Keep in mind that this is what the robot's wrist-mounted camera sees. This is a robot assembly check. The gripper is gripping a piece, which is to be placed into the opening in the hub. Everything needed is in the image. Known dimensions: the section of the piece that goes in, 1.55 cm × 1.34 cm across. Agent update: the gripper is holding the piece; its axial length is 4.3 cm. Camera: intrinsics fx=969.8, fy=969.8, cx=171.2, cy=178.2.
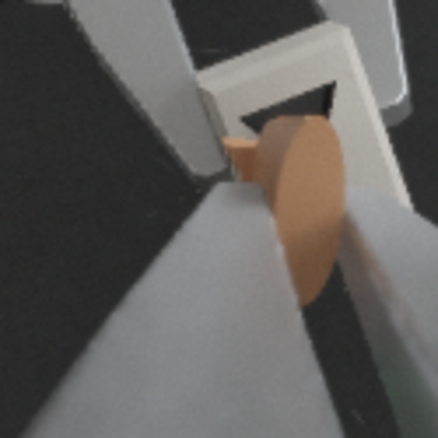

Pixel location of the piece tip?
(261,166)
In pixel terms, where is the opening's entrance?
(297,127)
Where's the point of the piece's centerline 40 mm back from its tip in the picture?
(304,207)
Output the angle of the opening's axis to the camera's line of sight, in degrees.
11.7 degrees
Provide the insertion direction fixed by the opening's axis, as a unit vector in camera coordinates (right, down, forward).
[0.00, -0.21, 0.98]
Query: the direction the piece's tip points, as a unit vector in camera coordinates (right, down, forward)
[-0.05, -0.15, 0.99]
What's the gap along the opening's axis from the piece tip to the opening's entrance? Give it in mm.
Hard to tell from nearly end-on: about 0 to 18 mm. A look from the side would help.
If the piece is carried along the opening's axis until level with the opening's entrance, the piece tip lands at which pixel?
(257,156)
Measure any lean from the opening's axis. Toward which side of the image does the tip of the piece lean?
Left
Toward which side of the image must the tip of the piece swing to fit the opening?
Right
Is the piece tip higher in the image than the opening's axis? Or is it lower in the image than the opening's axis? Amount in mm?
Lower, 5.3 mm
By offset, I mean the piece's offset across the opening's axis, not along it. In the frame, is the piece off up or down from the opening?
down
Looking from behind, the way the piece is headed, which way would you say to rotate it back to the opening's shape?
Counterclockwise.
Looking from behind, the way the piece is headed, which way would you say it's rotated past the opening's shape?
Clockwise.
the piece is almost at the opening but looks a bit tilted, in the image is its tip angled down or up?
its tip is angled down.
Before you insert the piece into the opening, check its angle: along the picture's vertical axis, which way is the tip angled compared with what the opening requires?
Down
